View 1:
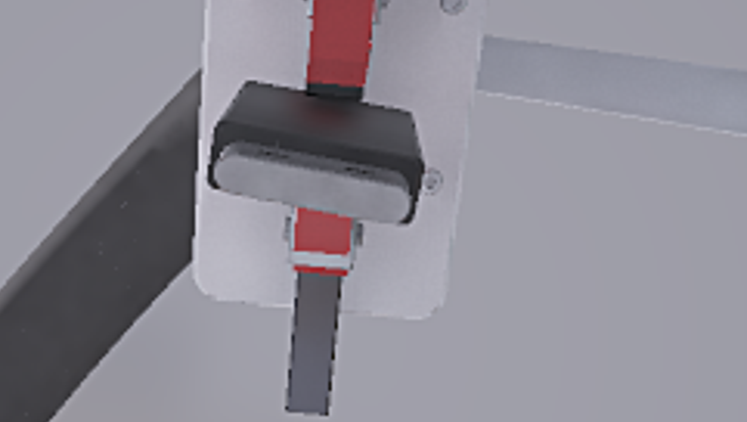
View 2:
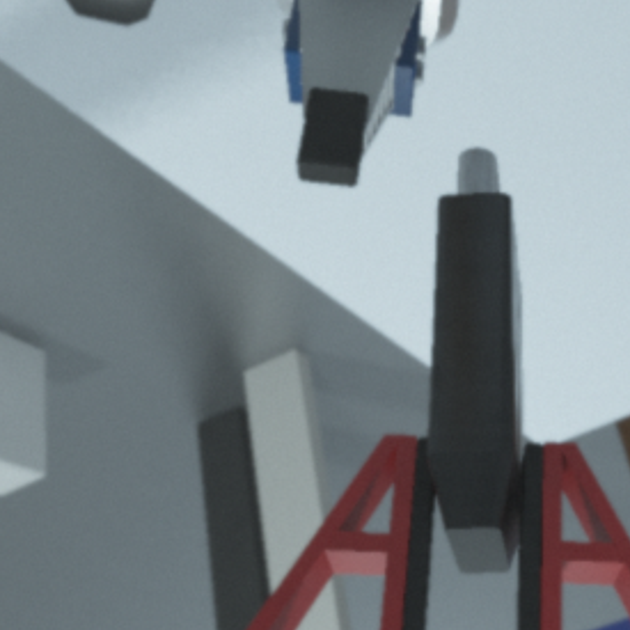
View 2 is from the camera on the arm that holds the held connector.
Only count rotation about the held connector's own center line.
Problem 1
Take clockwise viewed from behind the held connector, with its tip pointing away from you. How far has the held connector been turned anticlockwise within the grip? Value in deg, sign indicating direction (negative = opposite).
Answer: 6
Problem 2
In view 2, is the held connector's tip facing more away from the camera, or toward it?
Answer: away
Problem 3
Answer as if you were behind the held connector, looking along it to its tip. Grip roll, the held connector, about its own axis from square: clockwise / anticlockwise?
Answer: anticlockwise
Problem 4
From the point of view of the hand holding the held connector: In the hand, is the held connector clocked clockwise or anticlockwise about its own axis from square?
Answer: anticlockwise
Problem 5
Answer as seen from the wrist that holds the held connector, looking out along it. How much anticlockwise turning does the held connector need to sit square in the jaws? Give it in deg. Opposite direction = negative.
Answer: -6
